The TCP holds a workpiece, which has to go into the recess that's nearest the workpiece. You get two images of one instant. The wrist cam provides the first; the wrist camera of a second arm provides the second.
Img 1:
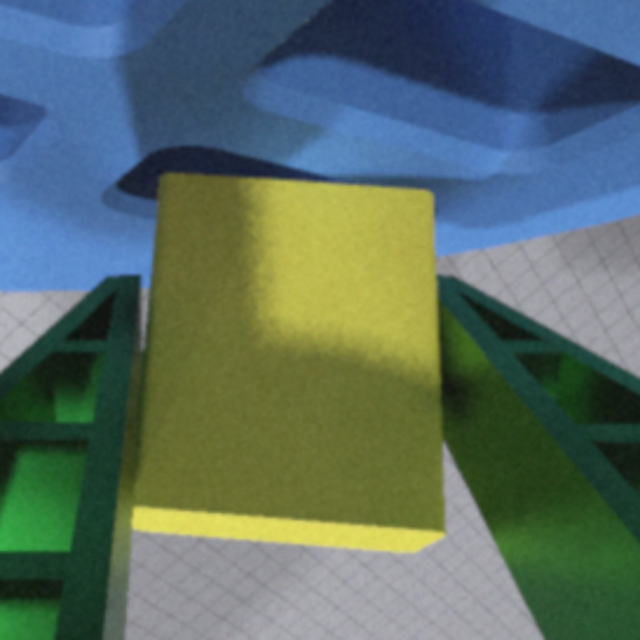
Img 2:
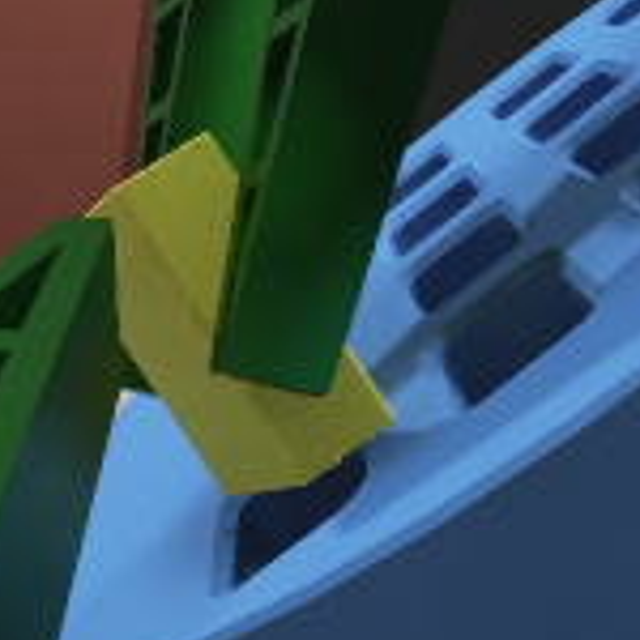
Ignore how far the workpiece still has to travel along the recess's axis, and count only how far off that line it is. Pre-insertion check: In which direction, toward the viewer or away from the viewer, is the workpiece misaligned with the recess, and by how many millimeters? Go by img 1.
Toward the viewer, 4 mm

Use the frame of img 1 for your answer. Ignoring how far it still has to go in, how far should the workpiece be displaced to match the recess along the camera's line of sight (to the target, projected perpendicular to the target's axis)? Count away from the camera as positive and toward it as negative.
+4 mm

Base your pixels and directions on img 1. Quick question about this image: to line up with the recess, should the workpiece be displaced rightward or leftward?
It should be displaced leftward.

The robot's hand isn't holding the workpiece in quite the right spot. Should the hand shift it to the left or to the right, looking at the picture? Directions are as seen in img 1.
It should shift it to the left.

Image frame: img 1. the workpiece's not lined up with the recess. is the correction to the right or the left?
to the left

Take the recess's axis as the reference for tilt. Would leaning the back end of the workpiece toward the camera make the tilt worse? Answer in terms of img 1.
Yes

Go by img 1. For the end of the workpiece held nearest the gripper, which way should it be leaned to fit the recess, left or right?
right

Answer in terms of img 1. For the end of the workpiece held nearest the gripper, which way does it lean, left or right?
left

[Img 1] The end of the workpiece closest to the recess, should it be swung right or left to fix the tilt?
It should be swung left.

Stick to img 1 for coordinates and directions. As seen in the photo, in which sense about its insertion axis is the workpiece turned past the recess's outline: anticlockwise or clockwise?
anticlockwise

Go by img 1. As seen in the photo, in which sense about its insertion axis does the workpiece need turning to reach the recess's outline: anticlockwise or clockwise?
clockwise

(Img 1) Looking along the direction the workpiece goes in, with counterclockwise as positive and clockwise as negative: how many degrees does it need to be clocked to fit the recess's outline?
-27°
